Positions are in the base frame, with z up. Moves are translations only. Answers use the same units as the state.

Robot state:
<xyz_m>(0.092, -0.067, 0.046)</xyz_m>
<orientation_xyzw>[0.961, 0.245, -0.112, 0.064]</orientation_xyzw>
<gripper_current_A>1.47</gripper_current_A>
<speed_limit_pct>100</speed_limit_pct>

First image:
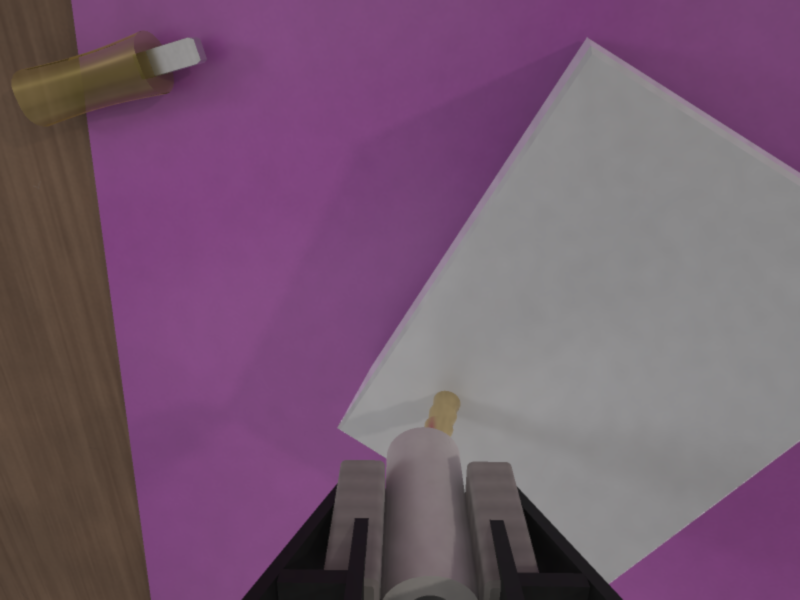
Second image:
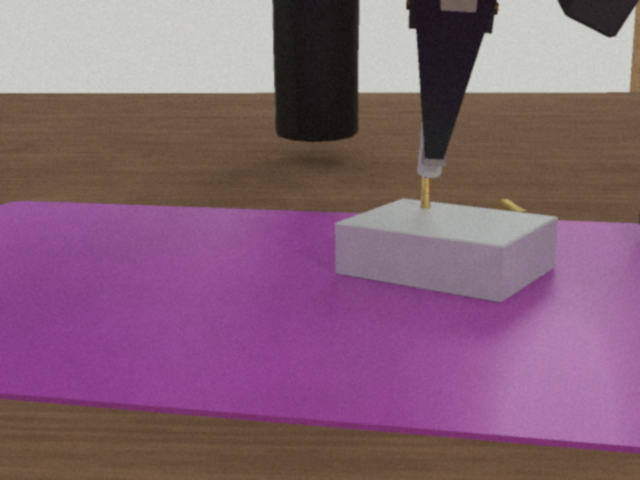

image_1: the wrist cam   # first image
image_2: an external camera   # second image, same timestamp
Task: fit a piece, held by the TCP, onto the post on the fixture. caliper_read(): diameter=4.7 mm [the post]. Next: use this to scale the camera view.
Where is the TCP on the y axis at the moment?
-0.067
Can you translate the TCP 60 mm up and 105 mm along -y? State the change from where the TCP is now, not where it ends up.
(0.000, -0.105, 0.060)
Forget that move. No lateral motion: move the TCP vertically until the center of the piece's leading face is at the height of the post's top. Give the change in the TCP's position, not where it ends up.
(0.000, 0.000, -0.002)
